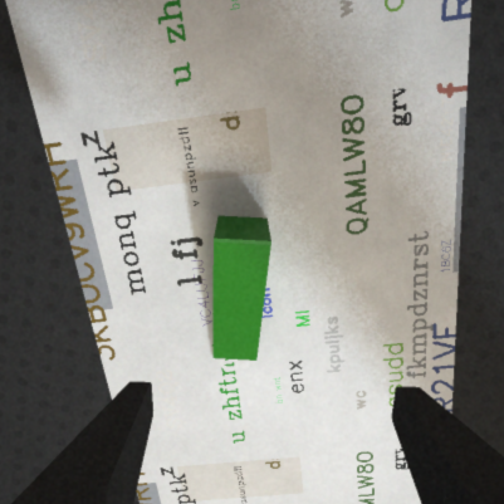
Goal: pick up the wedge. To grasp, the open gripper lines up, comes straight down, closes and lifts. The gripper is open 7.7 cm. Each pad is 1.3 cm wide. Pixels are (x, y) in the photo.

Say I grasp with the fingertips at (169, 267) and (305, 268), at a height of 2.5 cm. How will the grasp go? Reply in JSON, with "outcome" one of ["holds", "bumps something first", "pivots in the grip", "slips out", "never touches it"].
{"outcome": "holds"}
